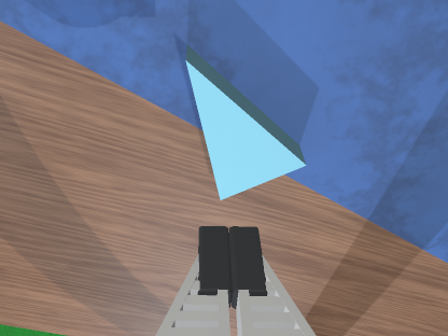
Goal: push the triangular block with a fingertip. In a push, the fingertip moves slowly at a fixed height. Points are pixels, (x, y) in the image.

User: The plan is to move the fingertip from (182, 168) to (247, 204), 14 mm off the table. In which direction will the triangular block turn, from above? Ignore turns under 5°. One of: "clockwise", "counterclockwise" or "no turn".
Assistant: counterclockwise
